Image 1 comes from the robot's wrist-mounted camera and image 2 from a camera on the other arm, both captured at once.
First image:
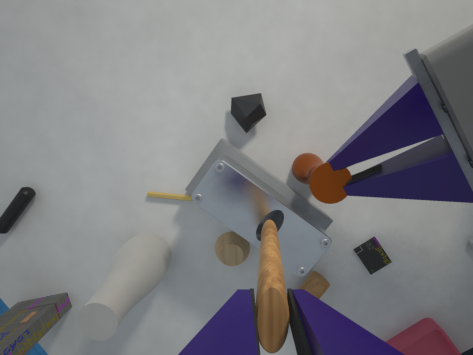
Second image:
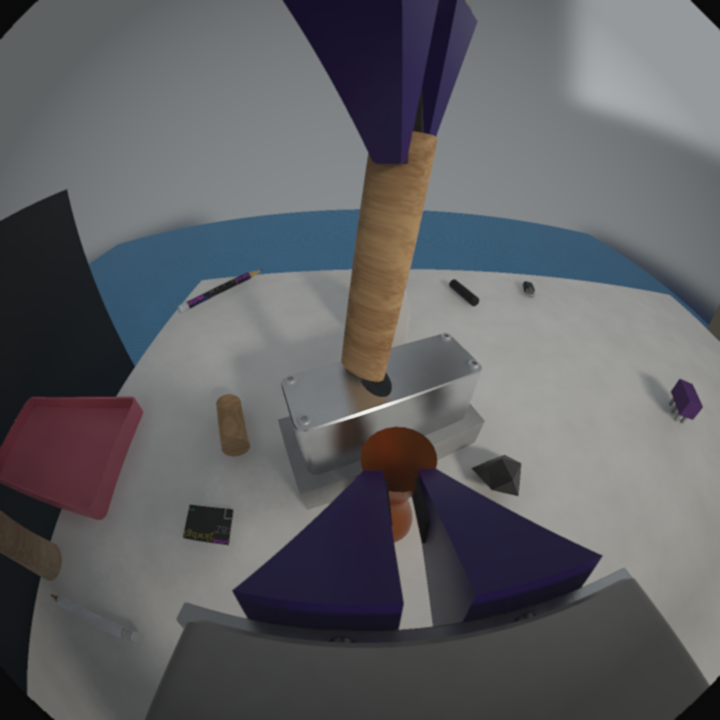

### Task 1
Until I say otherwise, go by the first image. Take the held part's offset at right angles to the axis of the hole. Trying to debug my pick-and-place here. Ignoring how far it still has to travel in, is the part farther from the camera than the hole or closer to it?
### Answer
Farther
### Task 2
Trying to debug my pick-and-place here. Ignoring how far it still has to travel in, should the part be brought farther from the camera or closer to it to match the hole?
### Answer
Closer
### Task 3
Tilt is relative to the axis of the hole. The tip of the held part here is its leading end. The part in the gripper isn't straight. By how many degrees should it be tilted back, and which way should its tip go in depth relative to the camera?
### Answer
7°, tip toward the camera
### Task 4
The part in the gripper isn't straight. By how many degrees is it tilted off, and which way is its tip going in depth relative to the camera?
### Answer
7°, tip away from the camera
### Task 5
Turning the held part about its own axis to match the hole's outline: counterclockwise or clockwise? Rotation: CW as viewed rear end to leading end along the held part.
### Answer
clockwise
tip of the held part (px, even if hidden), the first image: (269,236)
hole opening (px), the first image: (269,225)
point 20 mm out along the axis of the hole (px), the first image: (272,235)
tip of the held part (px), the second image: (361,370)
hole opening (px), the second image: (374,377)
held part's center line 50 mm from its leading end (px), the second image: (377,283)
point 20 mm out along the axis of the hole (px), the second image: (374,347)
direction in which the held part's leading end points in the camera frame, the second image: [-0.13, 0.77, 0.63]
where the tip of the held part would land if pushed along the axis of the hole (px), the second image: (361,372)
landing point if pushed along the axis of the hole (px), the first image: (269,235)
